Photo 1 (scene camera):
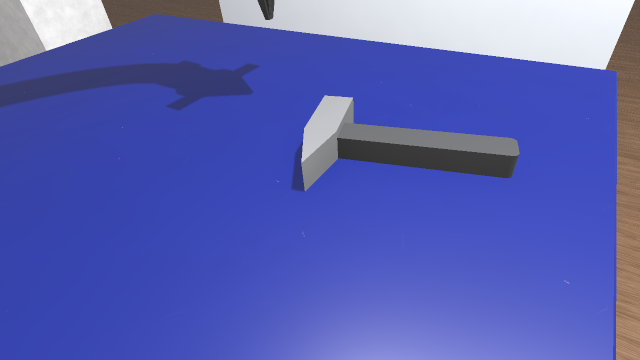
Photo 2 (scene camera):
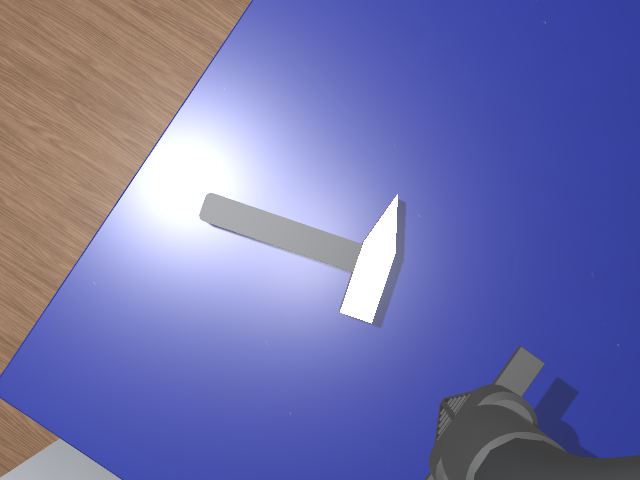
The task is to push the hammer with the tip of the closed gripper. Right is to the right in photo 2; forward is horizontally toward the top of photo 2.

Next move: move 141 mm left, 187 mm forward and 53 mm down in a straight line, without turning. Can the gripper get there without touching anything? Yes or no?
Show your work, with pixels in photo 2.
Path of the gripper's tip: (444, 402) to (276, 182)
Height above the table: 97 mm to 45 mm
Nothing is in the way.
Answer: Yes
